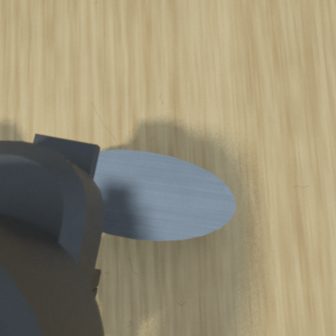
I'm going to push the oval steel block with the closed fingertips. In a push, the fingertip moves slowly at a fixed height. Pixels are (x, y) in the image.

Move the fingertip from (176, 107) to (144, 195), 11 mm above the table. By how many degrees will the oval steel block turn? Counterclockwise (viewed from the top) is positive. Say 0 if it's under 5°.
0
